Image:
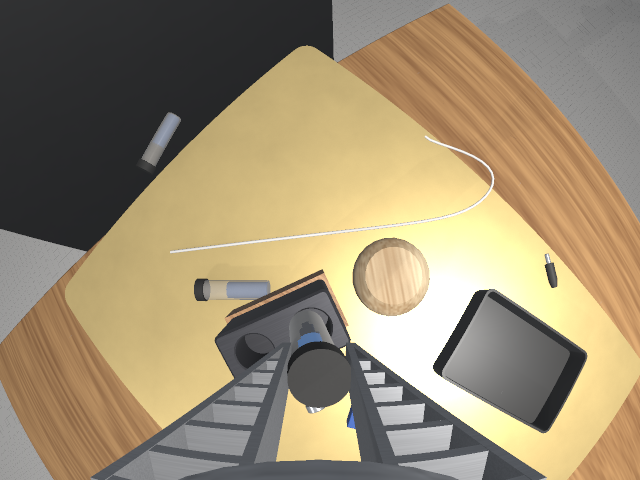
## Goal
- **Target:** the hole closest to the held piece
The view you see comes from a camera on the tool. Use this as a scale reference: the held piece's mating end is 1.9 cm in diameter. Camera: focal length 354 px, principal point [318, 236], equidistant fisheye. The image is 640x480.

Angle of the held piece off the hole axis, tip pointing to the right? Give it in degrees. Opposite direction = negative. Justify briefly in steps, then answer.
Tip at [306, 326]
50 mm back along its center line: [314, 357]
If it were straight, that would be at [306, 357]
The difference has a component of 8.1 px to the right
At about 2.47 px/mm, that's 8.1 / 2.47 = 3.3 mm
Its rear end leans asin(3.3 / 50) = 4° that way, so its tip points to the left
Final answer: -4
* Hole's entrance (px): [311, 328]
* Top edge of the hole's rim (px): [311, 308]
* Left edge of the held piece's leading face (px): [290, 327]
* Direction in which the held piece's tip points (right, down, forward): [-0.10, -0.01, 1.00]
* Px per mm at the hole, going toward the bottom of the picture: 1.7
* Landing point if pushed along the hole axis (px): [306, 325]
